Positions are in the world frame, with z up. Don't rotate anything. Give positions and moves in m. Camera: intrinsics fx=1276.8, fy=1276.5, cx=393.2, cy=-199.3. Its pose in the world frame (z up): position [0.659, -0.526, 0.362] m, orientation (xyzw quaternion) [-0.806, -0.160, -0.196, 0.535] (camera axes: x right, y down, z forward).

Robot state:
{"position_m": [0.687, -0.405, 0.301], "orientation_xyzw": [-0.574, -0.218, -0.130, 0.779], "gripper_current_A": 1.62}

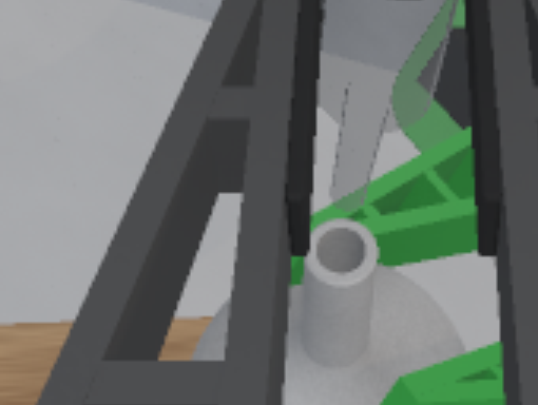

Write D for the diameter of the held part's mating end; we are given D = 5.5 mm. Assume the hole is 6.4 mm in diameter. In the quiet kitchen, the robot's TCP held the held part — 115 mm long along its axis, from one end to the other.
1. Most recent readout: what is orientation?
[-0.574, -0.218, -0.130, 0.779]
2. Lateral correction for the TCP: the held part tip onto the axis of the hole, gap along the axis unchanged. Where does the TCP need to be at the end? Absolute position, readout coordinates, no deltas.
[0.687, -0.409, 0.300]
